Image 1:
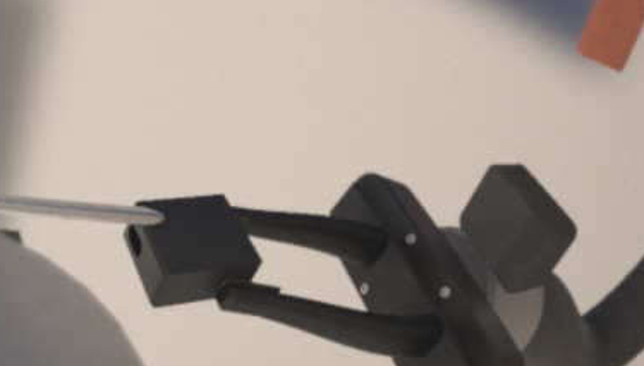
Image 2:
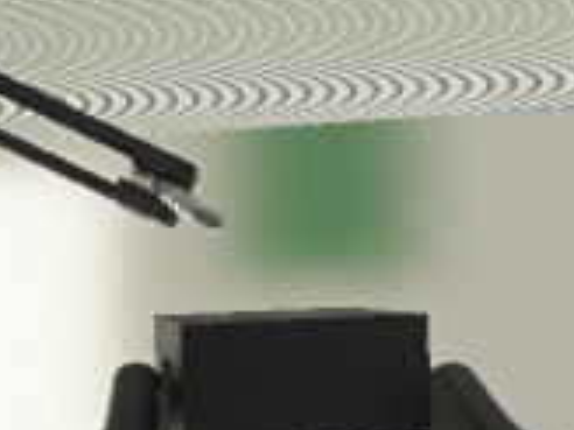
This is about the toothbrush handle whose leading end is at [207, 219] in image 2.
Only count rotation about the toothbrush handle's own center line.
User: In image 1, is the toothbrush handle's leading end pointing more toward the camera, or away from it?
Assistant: away
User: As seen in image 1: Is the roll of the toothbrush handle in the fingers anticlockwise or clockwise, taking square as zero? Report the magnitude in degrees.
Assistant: 0 degrees
